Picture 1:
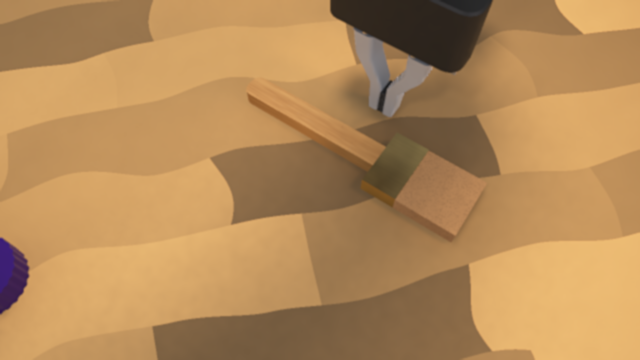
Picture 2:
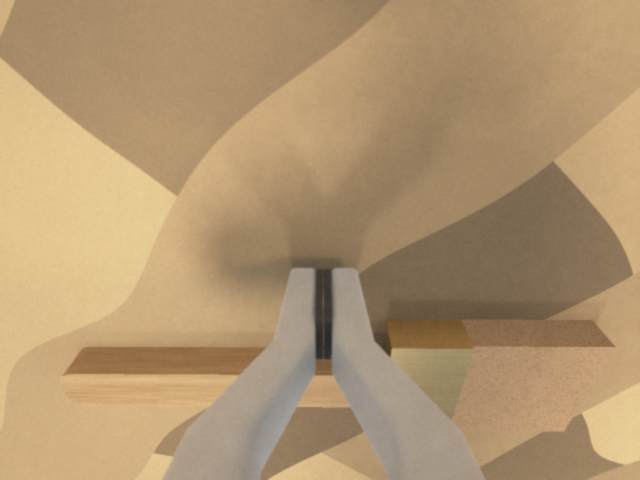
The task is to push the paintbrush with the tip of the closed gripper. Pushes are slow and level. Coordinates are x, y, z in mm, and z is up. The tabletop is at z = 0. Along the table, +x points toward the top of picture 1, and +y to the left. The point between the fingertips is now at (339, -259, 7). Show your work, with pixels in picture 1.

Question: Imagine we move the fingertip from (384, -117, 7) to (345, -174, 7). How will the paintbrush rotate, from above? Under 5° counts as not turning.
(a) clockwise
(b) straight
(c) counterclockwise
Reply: Center of mass: (376, 159)
Path: (201, 58) to (270, 98)
The line of the push goes through the center of mass.
That leaves almost no lever to turn it.
Answer: b
